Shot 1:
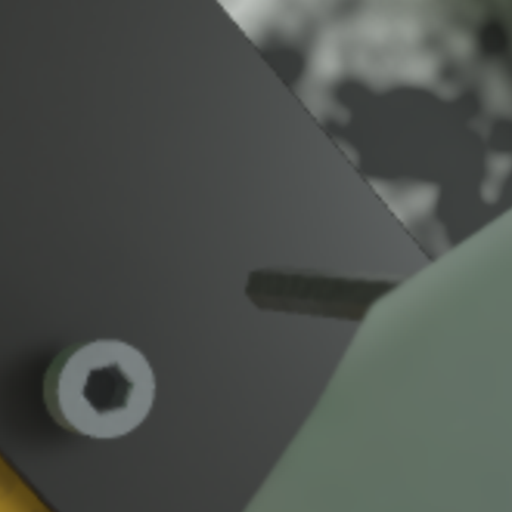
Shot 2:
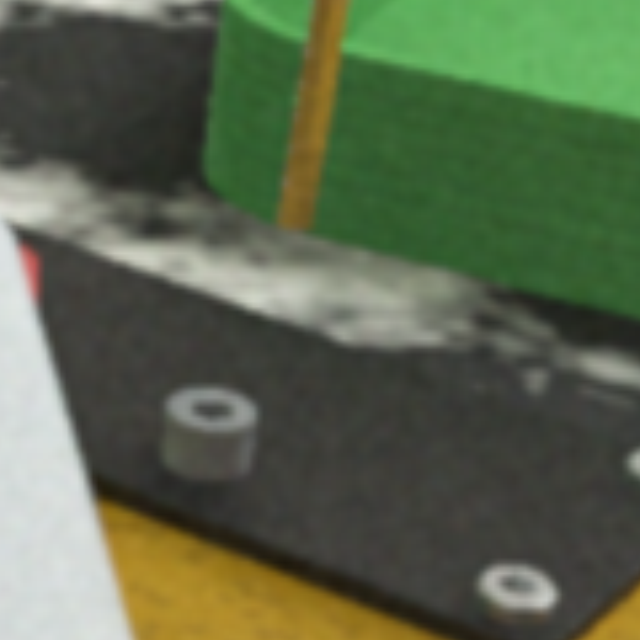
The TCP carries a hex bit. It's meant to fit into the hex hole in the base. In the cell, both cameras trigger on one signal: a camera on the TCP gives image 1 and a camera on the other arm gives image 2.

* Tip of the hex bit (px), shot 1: [263, 287]
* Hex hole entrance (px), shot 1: [106, 389]
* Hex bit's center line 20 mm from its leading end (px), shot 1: [364, 296]
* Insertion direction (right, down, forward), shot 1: [-0.45, 0.10, 0.89]
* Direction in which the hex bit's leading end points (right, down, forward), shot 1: [-0.47, 0.04, 0.88]
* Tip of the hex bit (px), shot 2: [293, 224]
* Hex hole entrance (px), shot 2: [211, 409]
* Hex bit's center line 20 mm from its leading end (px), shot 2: [326, 25]
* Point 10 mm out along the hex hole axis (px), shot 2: [223, 310]
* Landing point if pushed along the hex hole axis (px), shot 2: [276, 366]
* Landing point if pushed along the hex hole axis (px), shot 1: [206, 291]

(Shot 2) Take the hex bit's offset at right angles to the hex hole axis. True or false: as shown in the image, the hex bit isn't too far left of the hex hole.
True

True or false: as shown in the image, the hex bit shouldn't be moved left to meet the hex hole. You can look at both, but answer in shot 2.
False

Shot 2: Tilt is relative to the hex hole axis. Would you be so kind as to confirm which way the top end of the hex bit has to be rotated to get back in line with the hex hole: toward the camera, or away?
Away

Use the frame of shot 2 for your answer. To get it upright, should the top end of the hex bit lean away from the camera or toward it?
away

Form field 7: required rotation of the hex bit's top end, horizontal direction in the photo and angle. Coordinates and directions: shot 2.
Left, 2°

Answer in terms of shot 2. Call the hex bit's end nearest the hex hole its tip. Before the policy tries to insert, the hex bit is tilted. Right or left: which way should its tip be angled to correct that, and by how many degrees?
Right, 2 degrees

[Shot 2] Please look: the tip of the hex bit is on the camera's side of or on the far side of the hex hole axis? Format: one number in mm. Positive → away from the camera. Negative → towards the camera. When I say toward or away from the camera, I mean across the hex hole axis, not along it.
+10.5
